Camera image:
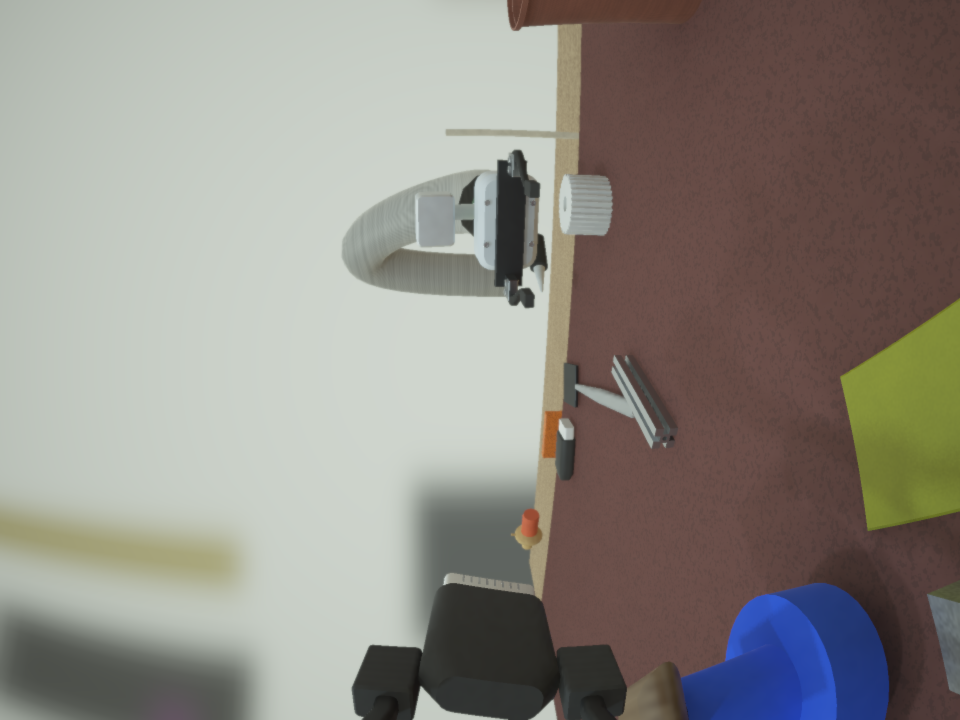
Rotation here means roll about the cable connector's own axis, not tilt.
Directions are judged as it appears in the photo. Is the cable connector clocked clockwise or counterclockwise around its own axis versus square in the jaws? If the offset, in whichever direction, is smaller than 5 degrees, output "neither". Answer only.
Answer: Clockwise
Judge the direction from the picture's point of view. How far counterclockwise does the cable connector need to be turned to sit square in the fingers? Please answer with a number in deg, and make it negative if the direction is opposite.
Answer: 10
